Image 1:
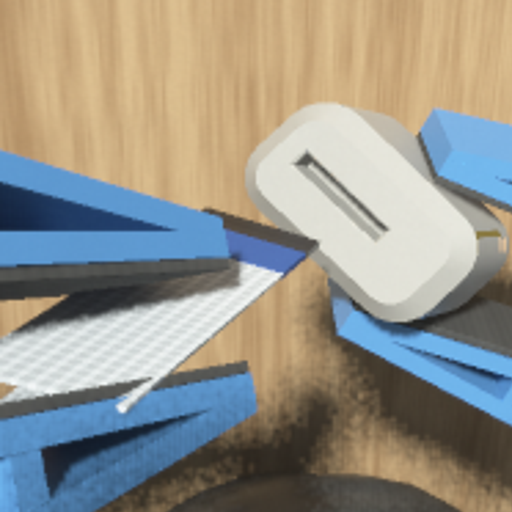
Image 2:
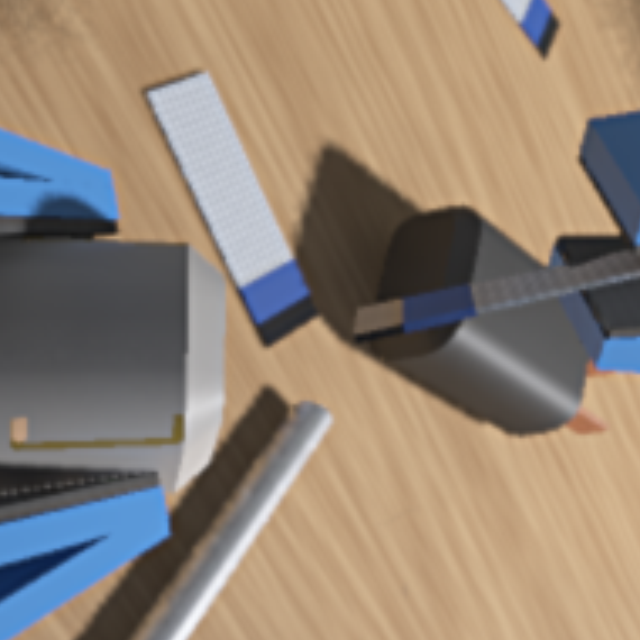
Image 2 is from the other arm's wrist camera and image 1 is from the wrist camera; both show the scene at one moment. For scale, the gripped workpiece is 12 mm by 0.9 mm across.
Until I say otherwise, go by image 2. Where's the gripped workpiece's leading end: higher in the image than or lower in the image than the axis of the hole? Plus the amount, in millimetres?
higher, 5.0 mm
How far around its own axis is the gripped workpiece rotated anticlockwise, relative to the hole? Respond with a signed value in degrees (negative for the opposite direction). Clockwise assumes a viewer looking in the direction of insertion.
25
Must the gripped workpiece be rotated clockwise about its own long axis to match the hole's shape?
yes
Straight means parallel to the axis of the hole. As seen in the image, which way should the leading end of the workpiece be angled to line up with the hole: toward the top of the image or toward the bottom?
top
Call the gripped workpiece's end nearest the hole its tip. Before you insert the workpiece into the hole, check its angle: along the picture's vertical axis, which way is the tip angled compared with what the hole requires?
Down
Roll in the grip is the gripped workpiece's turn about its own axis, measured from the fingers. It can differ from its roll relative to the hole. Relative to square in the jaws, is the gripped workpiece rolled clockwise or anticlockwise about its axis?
clockwise
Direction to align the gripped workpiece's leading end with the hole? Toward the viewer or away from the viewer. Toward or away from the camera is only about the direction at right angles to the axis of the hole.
toward
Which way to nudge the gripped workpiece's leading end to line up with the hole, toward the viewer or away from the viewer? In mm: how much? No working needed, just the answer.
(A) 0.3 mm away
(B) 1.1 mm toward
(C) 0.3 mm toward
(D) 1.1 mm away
B
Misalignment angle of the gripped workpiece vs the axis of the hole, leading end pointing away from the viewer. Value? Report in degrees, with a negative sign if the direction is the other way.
12
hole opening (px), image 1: [339, 197]
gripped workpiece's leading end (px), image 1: [263, 227]
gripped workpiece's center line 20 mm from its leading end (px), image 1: [172, 294]
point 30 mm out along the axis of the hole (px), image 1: [202, 192]
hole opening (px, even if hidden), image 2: [213, 383]
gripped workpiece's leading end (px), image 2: [356, 325]
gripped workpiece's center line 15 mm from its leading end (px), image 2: [529, 286]
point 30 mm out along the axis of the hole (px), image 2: [575, 378]
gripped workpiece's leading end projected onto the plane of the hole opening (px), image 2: [214, 324]
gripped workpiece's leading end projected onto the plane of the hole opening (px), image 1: [309, 226]
